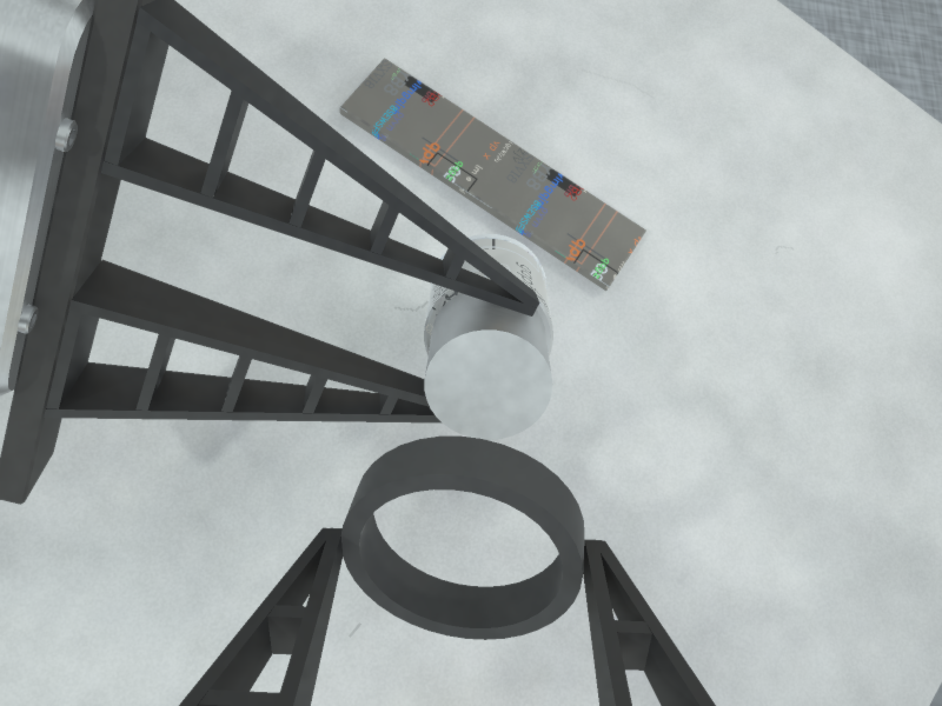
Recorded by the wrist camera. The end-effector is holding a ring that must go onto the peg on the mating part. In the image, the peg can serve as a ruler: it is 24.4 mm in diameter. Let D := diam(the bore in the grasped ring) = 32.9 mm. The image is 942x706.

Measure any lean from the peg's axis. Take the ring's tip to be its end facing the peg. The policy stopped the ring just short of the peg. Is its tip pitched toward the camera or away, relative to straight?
Its tip is pitched toward the camera.
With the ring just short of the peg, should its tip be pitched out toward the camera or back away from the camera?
Back away from the camera
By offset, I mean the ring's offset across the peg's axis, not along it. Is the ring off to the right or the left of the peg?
It's off to the left.
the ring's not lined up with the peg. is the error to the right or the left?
to the left
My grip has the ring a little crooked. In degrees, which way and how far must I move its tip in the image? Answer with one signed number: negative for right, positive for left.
8°
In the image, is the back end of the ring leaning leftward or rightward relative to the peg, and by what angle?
Leftward, 8°
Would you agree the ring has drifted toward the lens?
No
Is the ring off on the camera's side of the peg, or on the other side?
the other side
